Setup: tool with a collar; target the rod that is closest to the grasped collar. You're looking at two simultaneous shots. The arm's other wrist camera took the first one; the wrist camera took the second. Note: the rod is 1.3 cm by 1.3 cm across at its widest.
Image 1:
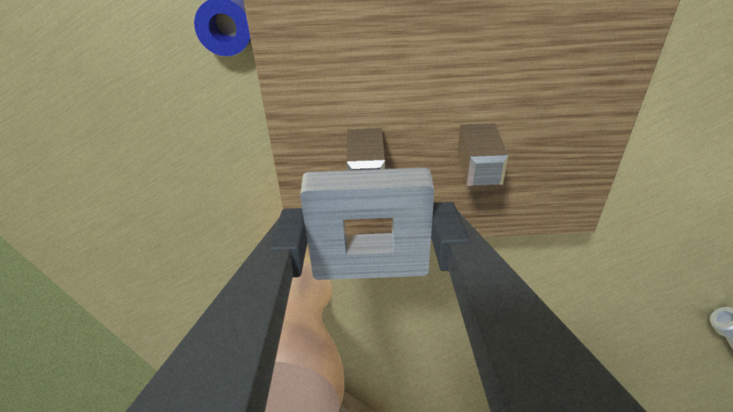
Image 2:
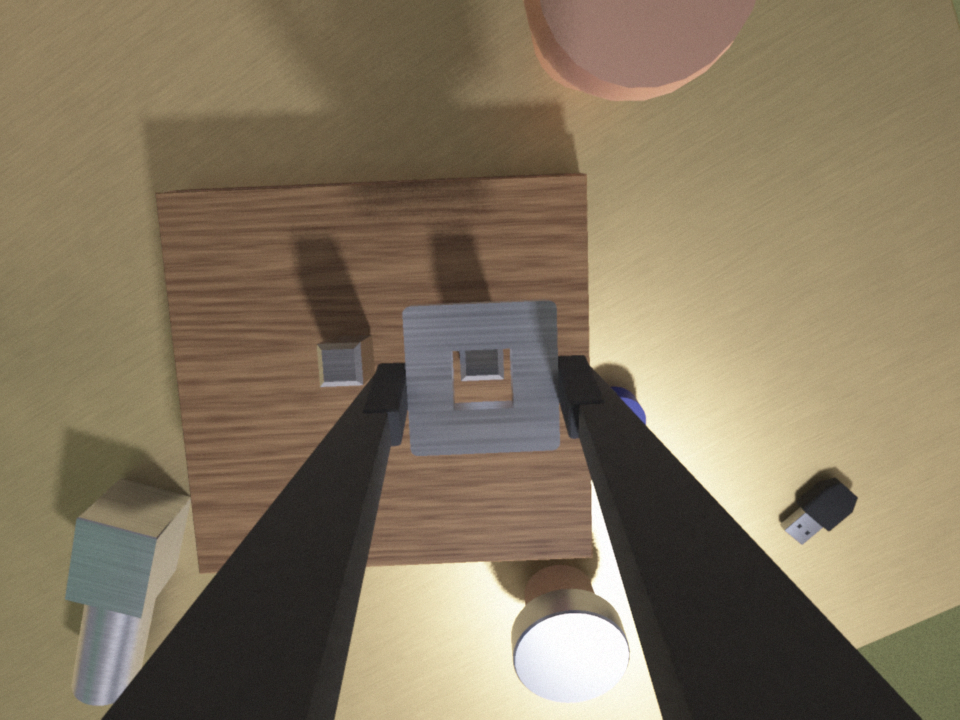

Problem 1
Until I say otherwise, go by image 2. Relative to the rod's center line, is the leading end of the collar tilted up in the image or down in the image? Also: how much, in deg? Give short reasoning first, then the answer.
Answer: Leading end at (482, 373)
10 mm back along its center line: (482, 380)
If it were straight, that would be at (482, 380)
The difference has a component of 0.0 px up in the image
At about 4.01 px/mm, that's 0.0 / 4.01 = 0.0 mm
Its tail end leans asin(0.0 / 10) = 0° that way
Final answer: 0 degrees
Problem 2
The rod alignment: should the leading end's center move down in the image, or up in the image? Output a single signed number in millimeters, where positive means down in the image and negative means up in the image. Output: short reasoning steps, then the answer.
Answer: Leading end at (482, 373), rod at (481, 359)
Gap along the axis ≈ 20.6 mm
Pushed straight on, it lands at (481, 362)
Its miss has a component of 2.7 px down in the image
Scale that way ≈ 3.34 px/mm
Offset = 2.7 / 3.34 = 0.8 mm
Final answer: -0.8
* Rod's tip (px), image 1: (366, 179)
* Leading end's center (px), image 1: (368, 216)
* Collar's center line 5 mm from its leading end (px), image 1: (368, 227)
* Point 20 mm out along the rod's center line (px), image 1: (368, 217)
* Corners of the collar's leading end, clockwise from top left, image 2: (406, 304), (551, 298), (555, 440), (414, 446)
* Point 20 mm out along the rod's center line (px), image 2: (482, 370)
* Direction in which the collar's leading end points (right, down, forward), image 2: [-0.01, -0.14, 0.99]
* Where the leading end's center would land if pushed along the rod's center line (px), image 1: (366, 177)
